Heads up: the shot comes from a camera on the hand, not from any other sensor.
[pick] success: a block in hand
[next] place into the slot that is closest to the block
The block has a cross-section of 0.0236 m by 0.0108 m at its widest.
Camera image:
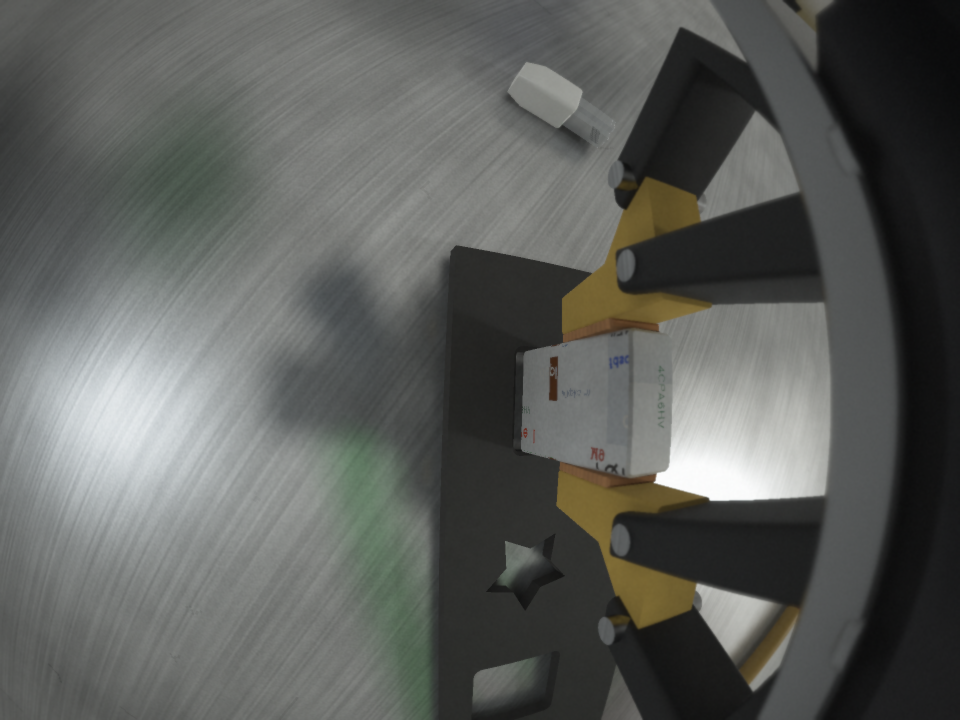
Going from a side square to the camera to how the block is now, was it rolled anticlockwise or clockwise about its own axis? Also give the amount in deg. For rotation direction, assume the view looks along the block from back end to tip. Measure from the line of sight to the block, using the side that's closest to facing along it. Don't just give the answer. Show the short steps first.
Across its tip, its midline runs from (539, 448) to (542, 354)
Square to the camera, that would run from (539, 448) to (542, 354)
So it's rolled about 0°
Answer: 0°

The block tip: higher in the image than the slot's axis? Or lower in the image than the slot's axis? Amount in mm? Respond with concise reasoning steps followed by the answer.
Tip at (541, 401), slot at (537, 401)
Gap along the axis ≈ 1.2 mm
Pushed straight in, it lands at (538, 401)
Its miss has a component of 0.5 px toward the bottom of the picture
Scale that way ≈ 4.16 px/mm
Offset = 0.5 / 4.16 = 0.1 mm
Answer: Lower, 0.1 mm

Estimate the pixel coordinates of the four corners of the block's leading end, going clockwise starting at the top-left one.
(524, 353), (559, 356), (556, 448), (521, 449)

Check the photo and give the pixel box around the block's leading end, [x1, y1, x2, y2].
[521, 353, 559, 449]

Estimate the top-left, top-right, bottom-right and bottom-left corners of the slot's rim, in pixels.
(518, 349), (558, 352), (555, 450), (515, 452)

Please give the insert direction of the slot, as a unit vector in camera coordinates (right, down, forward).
[-0.36, 0.09, 0.93]

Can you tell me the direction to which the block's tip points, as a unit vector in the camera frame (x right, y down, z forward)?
[-0.36, 0.09, 0.93]

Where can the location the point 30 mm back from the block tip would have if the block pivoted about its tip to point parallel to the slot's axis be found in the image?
(630, 402)

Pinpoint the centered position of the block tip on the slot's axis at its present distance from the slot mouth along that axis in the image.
(540, 401)
